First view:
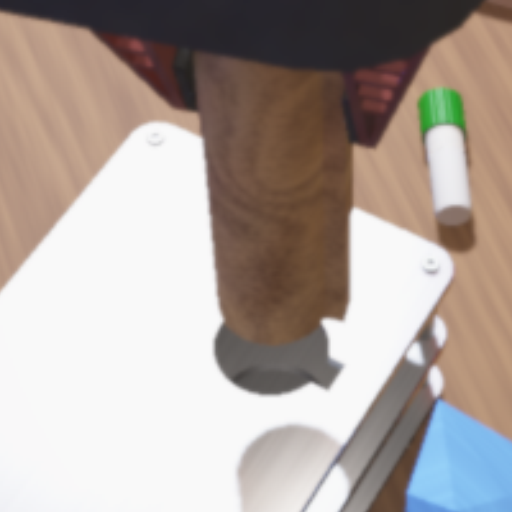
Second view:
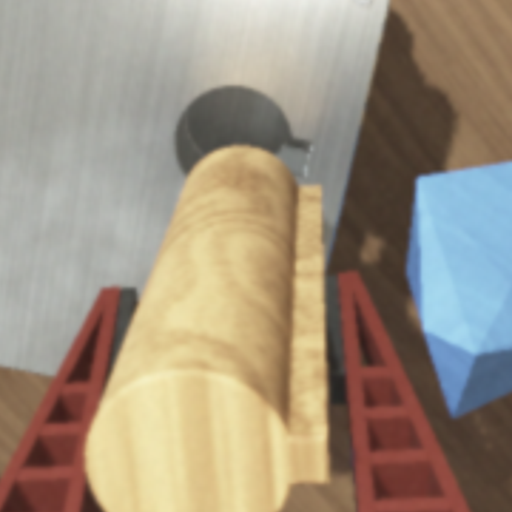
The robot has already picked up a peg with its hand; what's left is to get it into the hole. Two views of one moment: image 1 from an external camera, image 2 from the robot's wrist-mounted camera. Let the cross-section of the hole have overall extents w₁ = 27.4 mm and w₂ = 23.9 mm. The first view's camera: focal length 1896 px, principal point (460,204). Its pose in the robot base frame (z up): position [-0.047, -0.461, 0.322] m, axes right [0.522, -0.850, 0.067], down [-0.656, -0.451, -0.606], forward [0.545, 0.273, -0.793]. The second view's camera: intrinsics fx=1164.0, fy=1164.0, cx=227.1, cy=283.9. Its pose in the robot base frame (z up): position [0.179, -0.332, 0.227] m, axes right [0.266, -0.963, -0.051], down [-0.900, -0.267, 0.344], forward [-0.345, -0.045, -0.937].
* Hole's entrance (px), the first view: (271,346)
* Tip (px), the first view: (274,298)
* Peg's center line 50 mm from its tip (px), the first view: (265,130)
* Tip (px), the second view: (241,204)
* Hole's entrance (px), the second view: (233,144)
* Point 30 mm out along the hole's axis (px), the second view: (225,183)
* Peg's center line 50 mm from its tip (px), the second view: (221,304)
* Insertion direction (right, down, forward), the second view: [0.05, -0.34, 0.94]
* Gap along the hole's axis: 26 mm
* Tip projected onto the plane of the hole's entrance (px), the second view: (246,169)
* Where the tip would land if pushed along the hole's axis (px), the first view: (275,370)

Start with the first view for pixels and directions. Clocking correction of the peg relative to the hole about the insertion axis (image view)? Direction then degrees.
CW 16 deg

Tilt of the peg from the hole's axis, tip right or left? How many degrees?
Right, 1°

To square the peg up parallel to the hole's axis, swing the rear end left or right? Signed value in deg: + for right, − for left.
1

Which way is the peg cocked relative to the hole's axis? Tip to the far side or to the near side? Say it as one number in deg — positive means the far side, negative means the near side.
0

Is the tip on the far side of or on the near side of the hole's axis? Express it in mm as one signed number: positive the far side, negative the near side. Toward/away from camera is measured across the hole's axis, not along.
-6

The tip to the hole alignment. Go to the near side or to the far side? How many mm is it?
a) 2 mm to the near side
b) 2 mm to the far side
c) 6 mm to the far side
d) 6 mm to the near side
c
